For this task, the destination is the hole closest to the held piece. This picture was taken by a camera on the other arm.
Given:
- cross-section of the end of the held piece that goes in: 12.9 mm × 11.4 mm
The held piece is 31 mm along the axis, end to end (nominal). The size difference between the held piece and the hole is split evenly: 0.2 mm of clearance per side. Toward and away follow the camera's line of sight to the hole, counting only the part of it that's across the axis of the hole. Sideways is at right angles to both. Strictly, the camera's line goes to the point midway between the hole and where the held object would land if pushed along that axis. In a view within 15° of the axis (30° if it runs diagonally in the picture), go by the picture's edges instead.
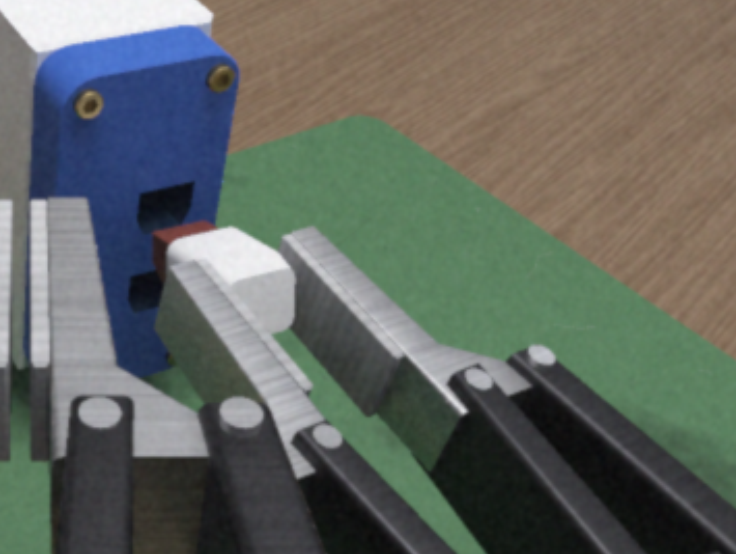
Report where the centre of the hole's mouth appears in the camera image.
(164, 209)
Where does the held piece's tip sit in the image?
(178, 250)
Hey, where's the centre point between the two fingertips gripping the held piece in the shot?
(234, 277)
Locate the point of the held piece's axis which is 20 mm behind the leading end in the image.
(229, 284)
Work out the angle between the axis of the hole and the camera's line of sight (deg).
47
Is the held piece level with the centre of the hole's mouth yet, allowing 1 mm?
no
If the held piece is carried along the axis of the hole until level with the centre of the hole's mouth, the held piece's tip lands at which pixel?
(164, 233)
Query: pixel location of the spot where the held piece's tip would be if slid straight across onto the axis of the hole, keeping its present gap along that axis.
(179, 226)
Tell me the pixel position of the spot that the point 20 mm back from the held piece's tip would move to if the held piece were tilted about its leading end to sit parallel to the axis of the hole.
(226, 309)
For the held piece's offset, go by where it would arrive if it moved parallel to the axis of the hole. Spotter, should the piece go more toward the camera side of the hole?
Yes
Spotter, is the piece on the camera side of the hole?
No
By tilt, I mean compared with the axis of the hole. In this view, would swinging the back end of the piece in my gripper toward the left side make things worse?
No
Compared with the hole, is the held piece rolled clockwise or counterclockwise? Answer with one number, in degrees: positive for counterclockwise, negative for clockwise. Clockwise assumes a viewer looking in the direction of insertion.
-2
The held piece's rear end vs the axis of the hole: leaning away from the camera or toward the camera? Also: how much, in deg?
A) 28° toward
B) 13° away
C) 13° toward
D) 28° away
C
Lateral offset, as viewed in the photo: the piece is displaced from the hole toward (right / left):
Left
